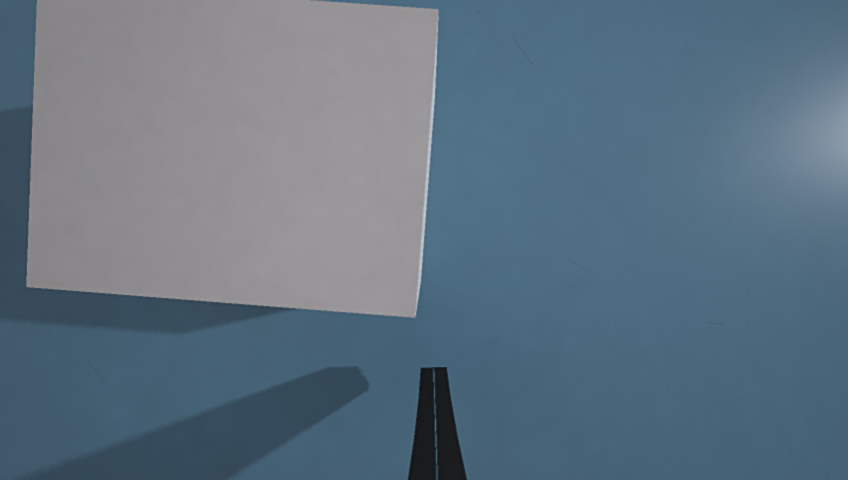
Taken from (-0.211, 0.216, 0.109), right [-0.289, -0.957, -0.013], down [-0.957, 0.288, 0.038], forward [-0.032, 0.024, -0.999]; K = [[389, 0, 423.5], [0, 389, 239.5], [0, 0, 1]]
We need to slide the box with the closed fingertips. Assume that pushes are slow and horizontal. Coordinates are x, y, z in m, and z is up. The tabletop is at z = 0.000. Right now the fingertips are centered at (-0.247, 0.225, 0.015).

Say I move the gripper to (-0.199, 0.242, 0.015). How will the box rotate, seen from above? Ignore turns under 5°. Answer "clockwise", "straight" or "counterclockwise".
counterclockwise
